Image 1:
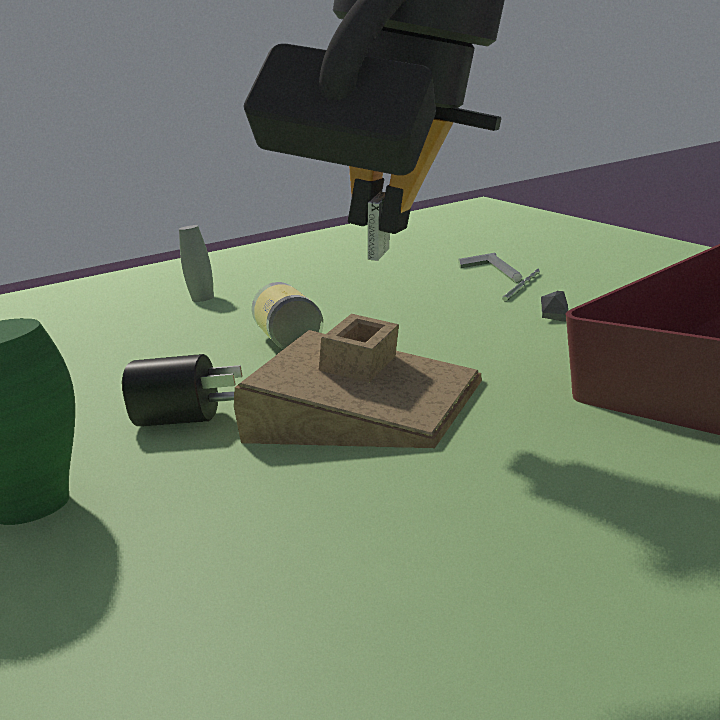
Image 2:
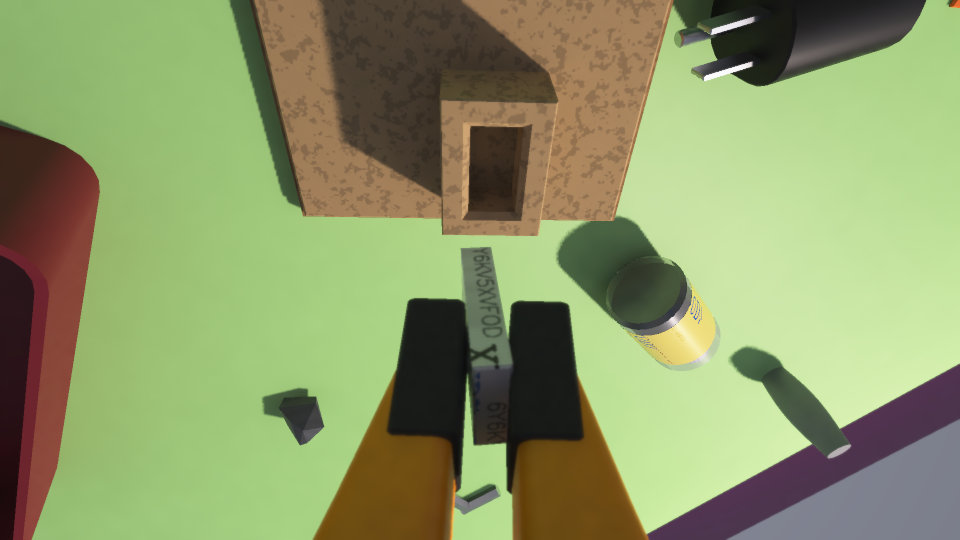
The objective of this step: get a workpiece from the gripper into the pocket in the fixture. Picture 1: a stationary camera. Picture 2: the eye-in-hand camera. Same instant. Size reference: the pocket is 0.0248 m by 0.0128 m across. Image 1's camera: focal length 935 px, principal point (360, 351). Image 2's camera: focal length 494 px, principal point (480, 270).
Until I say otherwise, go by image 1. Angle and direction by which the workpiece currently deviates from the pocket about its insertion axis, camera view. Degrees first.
2° counterclockwise

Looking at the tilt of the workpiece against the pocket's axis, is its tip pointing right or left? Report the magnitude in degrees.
Right, 5 degrees

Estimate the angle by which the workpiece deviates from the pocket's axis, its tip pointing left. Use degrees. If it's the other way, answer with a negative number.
-5

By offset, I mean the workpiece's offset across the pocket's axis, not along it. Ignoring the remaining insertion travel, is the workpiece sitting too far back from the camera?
No.

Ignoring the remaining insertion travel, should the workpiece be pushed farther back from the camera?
Yes.

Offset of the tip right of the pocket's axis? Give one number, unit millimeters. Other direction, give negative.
+4.8

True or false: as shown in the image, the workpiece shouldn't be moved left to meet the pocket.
False

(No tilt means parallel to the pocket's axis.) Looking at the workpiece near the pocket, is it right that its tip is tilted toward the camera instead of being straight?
No

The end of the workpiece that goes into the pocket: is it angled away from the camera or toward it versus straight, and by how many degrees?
Away from the camera, 4°
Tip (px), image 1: (378, 254)
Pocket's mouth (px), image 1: (361, 330)
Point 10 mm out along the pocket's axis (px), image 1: (363, 311)
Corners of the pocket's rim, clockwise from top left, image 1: (340, 335), (358, 320), (381, 325), (364, 341)
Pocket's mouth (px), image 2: (494, 175)
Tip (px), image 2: (476, 284)
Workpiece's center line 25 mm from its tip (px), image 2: (489, 388)
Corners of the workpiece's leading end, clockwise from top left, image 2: (460, 247), (490, 245), (489, 318), (462, 319)
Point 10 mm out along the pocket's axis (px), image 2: (496, 197)
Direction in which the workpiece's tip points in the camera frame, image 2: [-0.08, -0.59, 0.80]
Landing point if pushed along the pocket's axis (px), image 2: (472, 170)
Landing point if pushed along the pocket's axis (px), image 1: (370, 333)
